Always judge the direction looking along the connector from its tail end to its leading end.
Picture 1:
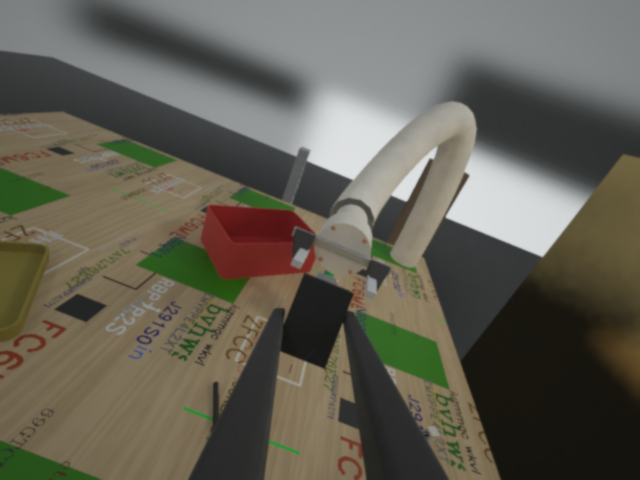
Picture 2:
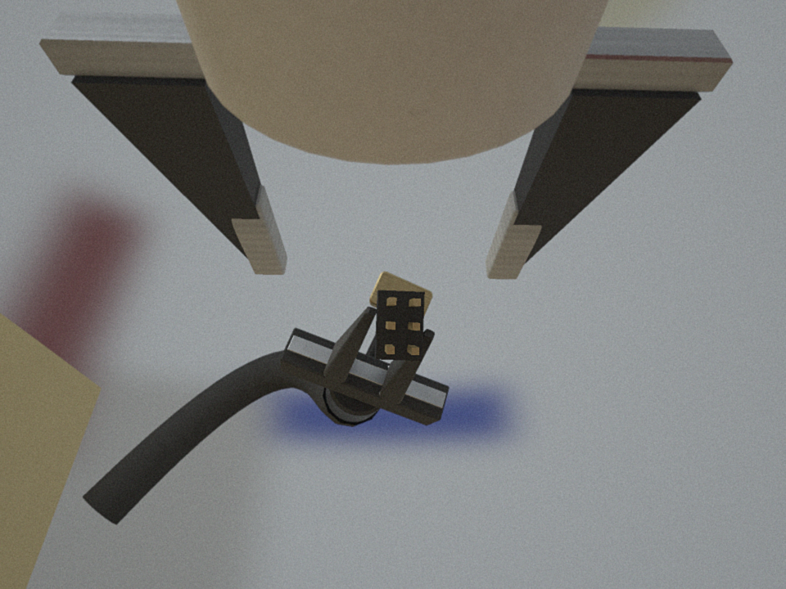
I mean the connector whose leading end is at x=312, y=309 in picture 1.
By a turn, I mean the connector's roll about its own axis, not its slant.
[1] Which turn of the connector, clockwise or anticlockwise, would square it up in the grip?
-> anticlockwise
